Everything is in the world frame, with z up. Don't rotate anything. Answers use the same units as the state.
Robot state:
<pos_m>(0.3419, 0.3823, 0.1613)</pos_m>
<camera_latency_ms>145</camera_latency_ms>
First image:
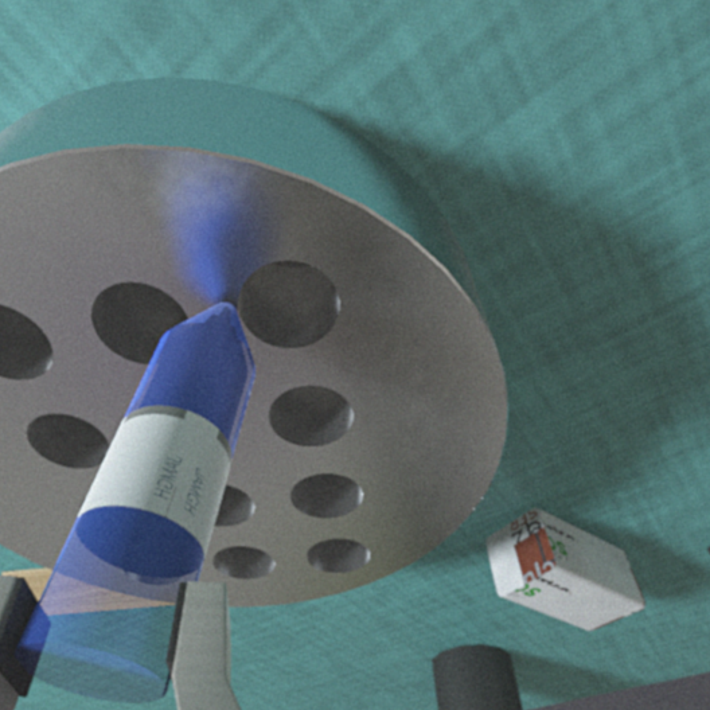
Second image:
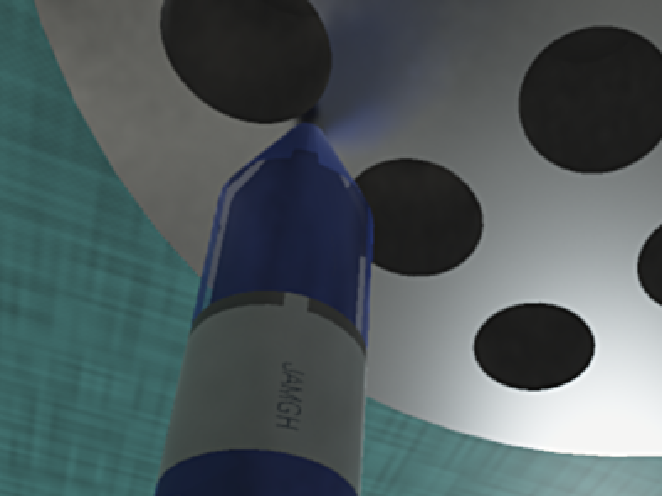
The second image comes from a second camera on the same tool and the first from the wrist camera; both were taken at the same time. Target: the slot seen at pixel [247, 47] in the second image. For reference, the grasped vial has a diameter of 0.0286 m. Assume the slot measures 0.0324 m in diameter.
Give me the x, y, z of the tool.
(0.3419, 0.3823, 0.1613)

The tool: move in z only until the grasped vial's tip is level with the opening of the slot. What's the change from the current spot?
(0.0000, 0.0000, -0.0028)
